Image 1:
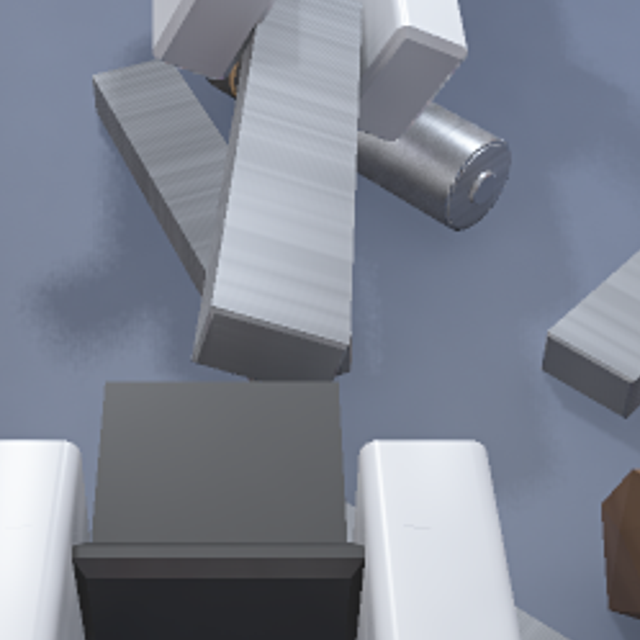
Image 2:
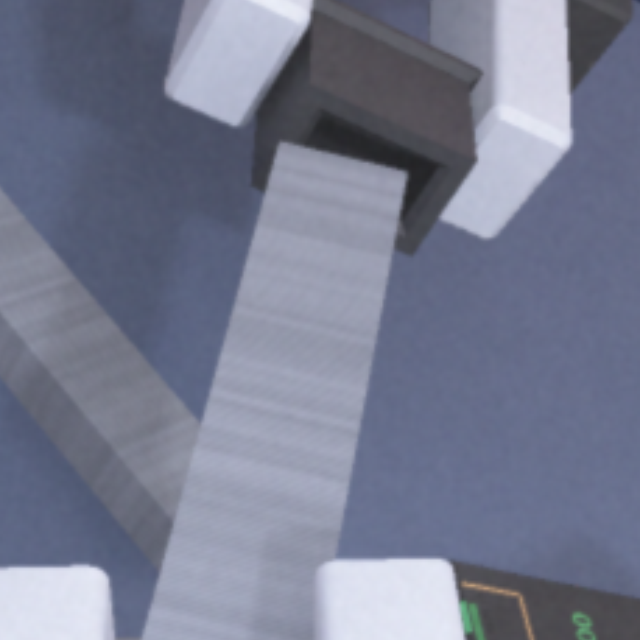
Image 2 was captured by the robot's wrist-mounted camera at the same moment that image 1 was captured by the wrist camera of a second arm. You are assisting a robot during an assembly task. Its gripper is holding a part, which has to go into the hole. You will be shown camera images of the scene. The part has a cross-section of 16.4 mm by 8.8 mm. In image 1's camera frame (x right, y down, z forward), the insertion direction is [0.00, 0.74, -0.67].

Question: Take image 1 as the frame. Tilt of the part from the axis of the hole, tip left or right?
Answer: left

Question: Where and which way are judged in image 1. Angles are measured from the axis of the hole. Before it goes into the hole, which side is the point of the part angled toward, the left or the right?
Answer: It's angled toward the left.

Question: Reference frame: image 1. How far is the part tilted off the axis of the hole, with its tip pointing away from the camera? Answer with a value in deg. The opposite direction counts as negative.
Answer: -9

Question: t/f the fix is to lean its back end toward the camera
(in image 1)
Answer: true

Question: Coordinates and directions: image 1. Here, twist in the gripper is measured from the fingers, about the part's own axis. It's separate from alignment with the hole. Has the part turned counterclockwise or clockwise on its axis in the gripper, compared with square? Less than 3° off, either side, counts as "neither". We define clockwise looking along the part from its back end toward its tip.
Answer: clockwise

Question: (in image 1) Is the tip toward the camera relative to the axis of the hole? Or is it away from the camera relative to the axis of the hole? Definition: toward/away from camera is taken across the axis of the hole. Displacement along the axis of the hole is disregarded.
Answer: toward

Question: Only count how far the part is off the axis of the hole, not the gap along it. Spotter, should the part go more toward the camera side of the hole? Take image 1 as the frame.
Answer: No

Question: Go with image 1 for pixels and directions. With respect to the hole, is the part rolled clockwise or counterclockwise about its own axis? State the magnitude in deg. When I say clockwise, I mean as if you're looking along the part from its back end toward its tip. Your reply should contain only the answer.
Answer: counterclockwise, 16°
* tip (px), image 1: (269, 356)
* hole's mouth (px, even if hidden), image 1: (222, 432)
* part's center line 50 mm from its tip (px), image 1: (292, 131)
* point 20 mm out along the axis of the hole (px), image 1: (225, 301)
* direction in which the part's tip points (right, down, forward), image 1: [-0.08, 0.62, -0.78]
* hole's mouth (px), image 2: (363, 174)
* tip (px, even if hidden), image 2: (337, 181)
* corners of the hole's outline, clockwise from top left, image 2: (322, 118), (439, 171), (402, 227), (287, 176)
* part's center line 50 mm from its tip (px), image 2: (268, 477)
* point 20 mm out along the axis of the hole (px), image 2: (364, 262)
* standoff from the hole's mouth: 9 mm
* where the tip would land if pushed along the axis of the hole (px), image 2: (337, 143)
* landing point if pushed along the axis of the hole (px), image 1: (270, 417)

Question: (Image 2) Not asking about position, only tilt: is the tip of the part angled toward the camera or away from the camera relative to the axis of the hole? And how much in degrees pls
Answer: toward, 6°

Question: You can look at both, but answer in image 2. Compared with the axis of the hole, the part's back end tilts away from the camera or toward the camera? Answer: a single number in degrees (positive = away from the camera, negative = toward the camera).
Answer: 6
